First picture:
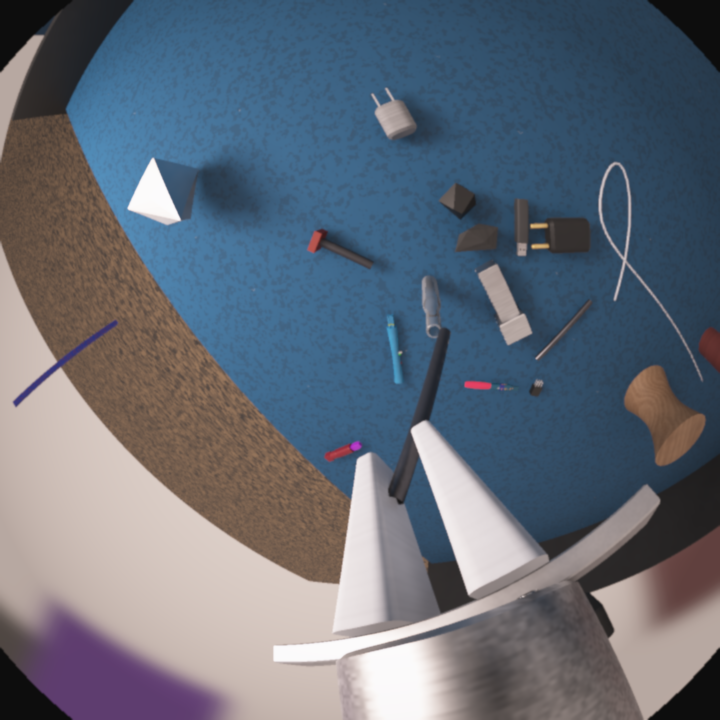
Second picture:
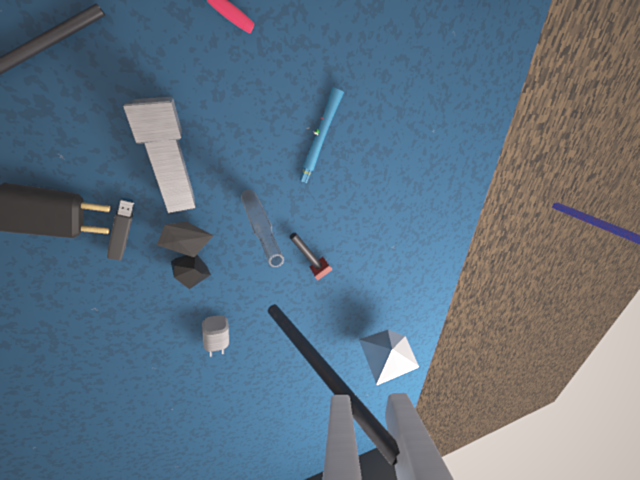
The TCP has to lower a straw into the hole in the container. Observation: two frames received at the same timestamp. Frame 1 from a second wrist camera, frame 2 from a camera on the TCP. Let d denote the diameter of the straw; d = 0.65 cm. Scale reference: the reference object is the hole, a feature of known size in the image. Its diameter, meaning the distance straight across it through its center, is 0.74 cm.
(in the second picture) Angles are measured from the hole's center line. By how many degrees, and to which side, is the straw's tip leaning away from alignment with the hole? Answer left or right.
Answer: 15 degrees, left
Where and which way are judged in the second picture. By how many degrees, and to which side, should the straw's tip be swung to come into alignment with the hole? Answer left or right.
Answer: 15 degrees, right
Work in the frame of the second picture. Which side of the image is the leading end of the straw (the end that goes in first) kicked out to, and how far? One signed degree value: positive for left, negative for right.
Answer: 15°
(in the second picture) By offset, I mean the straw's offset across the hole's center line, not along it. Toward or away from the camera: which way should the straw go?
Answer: Toward the camera
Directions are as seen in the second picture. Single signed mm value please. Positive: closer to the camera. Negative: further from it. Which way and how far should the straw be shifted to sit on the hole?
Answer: 8.2
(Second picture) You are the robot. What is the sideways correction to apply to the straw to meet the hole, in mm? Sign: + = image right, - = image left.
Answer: +11.9 mm
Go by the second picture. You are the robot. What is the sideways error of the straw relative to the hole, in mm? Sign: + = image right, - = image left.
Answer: -11.9 mm
